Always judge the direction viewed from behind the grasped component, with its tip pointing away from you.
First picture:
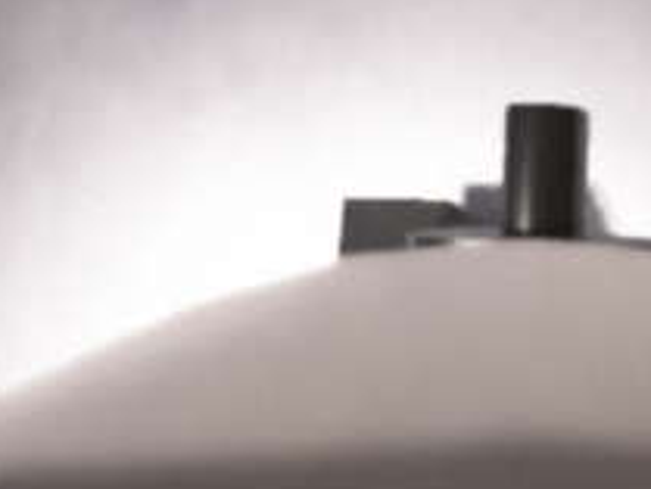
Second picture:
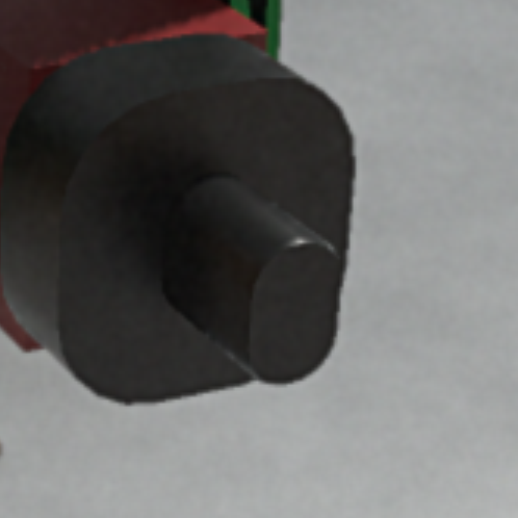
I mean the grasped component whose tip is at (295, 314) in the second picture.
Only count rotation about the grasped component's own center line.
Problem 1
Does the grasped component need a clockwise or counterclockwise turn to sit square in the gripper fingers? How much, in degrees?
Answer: 17 degrees clockwise
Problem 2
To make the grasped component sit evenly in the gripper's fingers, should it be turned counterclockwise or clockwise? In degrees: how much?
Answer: 17 degrees clockwise
